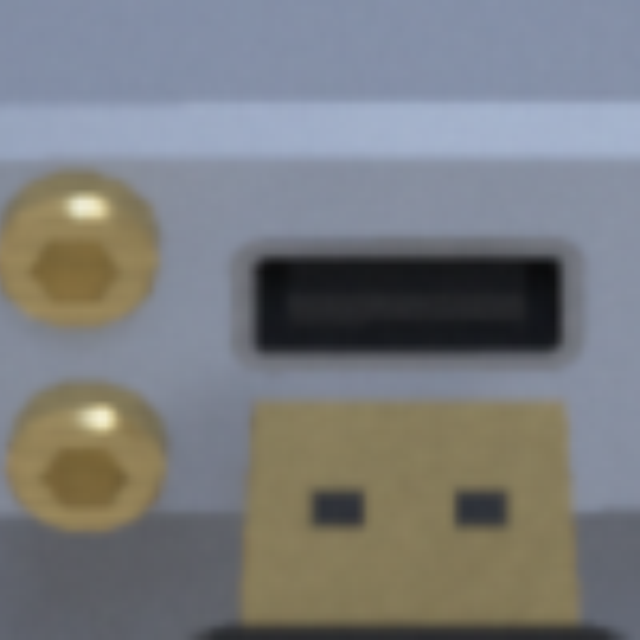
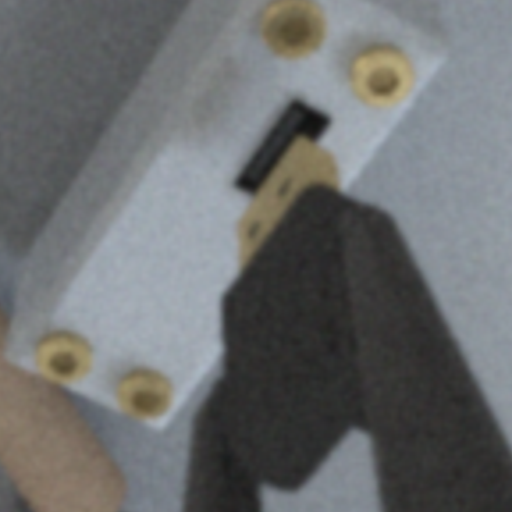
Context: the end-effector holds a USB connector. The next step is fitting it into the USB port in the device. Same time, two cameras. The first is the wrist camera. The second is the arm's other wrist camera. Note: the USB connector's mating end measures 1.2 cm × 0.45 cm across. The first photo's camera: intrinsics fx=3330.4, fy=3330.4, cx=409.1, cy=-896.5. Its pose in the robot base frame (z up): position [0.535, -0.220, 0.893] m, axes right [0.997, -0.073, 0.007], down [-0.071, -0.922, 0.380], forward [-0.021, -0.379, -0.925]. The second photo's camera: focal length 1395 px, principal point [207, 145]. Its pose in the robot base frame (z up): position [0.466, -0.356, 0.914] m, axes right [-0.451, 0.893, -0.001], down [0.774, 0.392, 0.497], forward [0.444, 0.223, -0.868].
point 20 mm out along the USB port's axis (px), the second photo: [291, 260]
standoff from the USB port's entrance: 7.3 mm
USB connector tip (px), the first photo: [409, 440]
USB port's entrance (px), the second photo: [282, 152]
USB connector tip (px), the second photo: [285, 188]
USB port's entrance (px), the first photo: [407, 304]
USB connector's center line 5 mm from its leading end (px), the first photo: [409, 541]
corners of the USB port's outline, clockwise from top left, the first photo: [250, 256], [564, 254], [562, 353], [253, 354]

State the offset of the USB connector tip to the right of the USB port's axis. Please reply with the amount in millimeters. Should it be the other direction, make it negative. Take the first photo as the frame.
0.0
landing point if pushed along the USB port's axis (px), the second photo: [282, 152]
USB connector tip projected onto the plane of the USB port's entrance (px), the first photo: [408, 304]

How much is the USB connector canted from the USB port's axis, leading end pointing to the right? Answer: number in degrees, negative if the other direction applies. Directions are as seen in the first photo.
0.4

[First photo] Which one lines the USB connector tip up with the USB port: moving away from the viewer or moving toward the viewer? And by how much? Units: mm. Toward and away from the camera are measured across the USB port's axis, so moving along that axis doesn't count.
0.0 mm
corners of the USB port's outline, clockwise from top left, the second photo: [294, 96], [335, 118], [270, 205], [230, 185]
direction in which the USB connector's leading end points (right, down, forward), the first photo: [0.00, -0.37, 0.93]

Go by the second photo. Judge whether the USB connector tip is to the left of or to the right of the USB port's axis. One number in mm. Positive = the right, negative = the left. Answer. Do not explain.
0.0
